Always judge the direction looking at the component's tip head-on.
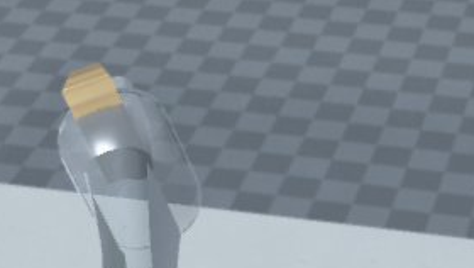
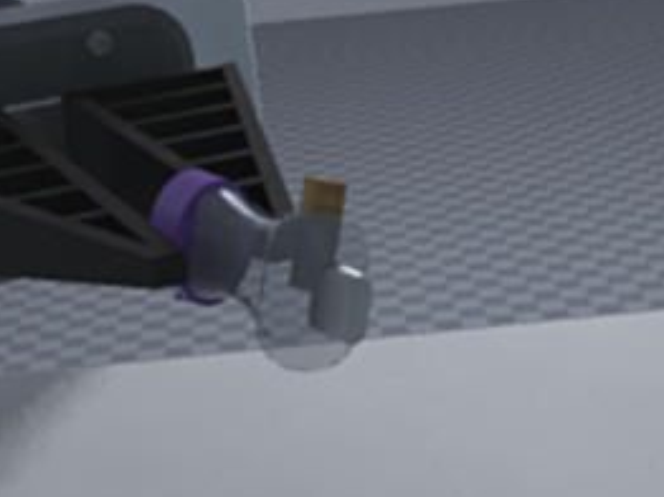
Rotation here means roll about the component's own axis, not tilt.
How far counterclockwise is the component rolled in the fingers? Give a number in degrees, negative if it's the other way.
-17
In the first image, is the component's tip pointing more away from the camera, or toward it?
Away
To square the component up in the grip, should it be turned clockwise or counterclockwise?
Counterclockwise
